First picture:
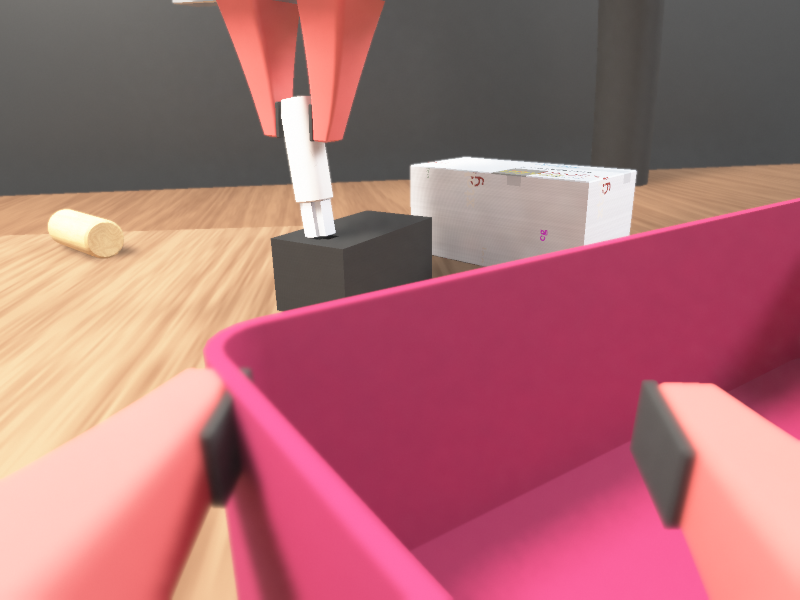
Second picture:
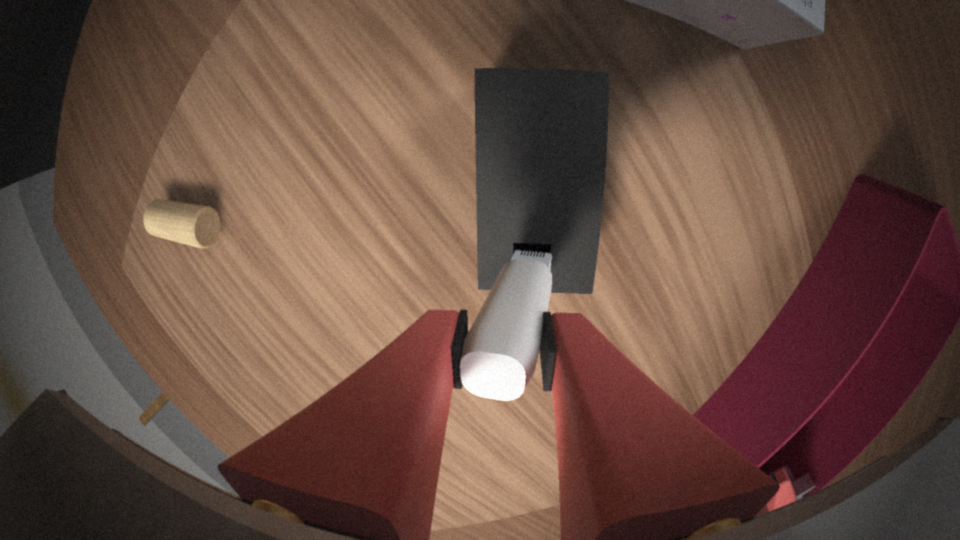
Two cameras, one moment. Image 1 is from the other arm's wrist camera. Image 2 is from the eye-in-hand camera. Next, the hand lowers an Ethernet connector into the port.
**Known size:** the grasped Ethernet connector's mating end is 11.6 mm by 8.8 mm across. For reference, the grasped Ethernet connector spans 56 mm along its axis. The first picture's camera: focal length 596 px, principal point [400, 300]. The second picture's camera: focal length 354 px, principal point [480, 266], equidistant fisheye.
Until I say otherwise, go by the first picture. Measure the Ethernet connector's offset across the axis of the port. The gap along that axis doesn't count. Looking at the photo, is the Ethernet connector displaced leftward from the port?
Yes

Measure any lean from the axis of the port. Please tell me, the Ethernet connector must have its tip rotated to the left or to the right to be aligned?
To the left.

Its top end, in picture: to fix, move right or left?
right

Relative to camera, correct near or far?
Far

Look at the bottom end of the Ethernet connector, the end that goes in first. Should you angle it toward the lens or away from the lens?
away

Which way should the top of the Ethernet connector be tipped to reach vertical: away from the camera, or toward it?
toward
